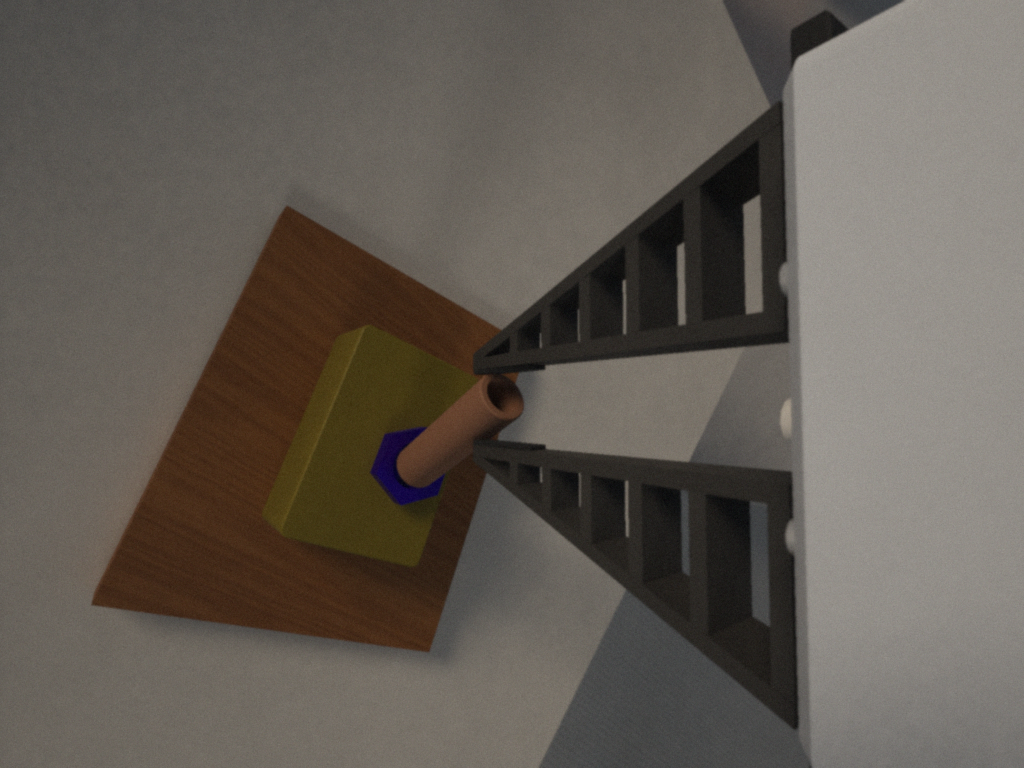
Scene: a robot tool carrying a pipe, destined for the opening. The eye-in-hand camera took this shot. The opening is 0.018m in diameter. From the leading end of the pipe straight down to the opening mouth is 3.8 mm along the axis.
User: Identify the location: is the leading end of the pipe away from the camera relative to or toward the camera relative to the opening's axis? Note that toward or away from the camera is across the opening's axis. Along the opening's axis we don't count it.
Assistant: toward
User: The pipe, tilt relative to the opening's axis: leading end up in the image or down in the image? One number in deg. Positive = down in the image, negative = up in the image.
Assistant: +26.7
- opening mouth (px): (415, 465)
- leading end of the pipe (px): (417, 466)
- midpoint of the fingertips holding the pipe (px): (480, 407)
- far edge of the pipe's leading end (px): (436, 470)
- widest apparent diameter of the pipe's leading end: 43 px
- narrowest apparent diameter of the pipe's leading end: 37 px
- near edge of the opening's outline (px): (393, 461)
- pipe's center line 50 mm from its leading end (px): (489, 406)
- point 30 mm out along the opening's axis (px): (454, 473)
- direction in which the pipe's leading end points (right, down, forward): [-0.57, 0.48, 0.67]
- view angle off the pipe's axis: 34.6°
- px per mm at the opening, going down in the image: 2.7
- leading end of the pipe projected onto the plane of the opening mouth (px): (412, 465)
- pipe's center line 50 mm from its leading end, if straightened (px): (491, 482)
